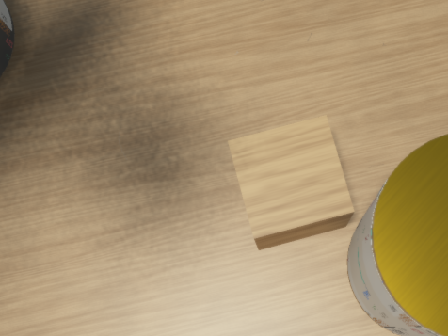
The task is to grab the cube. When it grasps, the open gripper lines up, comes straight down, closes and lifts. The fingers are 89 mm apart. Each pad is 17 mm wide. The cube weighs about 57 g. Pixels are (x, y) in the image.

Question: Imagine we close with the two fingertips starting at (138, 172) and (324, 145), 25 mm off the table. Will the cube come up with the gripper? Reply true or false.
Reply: false
